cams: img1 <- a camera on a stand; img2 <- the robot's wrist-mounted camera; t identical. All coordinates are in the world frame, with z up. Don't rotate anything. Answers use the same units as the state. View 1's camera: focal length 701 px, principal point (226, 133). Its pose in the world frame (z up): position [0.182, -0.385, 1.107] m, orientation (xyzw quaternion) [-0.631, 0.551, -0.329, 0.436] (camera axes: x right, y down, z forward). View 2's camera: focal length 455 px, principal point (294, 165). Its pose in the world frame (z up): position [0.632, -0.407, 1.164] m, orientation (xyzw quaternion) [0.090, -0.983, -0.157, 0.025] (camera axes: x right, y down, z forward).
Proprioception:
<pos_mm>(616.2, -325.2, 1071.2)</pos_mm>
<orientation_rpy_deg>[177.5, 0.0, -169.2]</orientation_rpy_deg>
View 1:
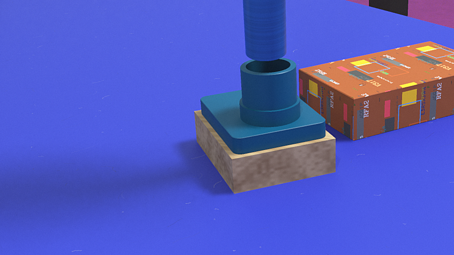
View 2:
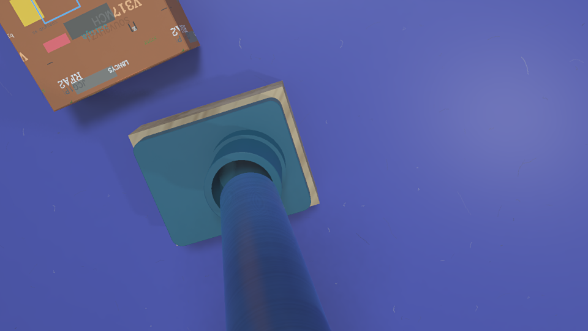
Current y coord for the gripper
-325.2 mm

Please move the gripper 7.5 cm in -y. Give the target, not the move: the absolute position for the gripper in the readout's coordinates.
(616.2, -400.2, 1071.2)
